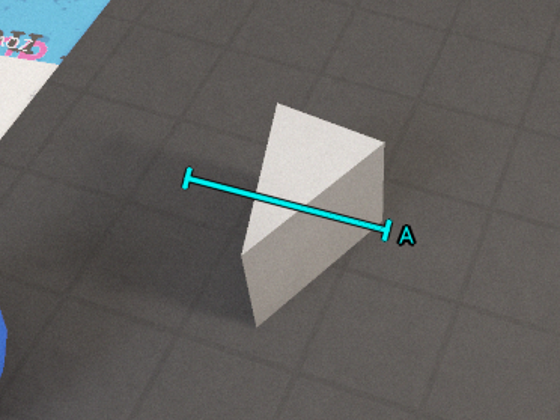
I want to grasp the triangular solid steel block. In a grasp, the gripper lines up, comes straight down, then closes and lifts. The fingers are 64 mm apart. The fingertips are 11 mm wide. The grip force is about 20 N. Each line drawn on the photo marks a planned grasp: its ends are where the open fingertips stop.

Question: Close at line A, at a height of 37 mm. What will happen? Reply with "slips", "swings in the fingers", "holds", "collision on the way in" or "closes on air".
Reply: holds
